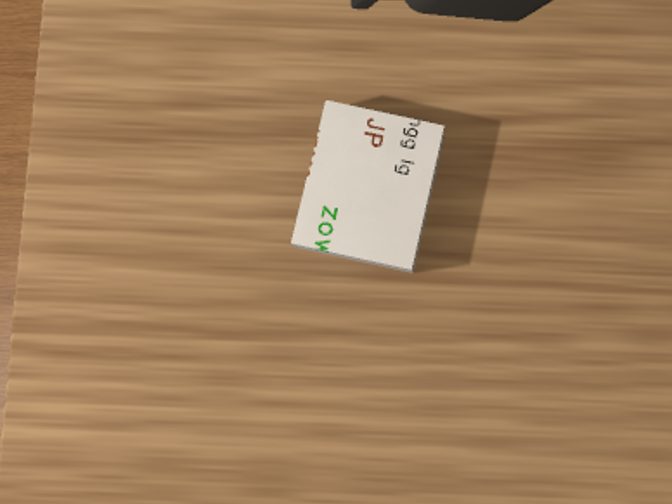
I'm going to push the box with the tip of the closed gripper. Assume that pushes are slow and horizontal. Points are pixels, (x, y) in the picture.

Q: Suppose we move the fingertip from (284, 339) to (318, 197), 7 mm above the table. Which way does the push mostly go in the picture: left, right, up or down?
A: up

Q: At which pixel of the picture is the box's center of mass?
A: (369, 187)

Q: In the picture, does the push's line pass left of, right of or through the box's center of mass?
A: Left of it

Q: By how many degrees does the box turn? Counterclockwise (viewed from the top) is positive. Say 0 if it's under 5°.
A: -27
